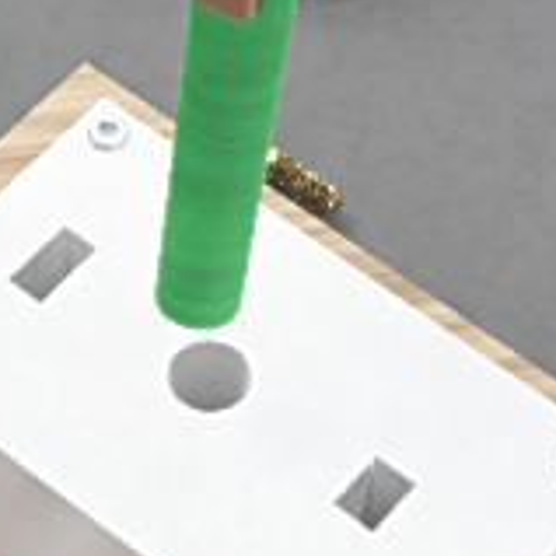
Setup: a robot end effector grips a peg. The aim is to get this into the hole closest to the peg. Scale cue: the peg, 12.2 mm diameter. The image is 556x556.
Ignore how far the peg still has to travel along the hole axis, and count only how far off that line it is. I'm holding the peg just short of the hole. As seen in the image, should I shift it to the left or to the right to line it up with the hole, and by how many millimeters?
To the right, 2.6 mm
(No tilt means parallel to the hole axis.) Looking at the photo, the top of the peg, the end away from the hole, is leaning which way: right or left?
right
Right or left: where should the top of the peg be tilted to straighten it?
left
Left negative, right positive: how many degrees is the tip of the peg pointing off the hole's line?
-3°
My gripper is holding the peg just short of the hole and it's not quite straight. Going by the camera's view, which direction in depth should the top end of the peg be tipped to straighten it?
Toward the camera
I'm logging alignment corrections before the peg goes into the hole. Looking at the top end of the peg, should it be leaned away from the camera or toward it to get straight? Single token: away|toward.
toward
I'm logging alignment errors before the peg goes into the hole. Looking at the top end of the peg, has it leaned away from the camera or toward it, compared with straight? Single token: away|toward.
away
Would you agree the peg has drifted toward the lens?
Yes
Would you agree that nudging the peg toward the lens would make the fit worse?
Yes
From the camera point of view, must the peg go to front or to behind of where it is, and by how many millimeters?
To behind, 5.4 mm
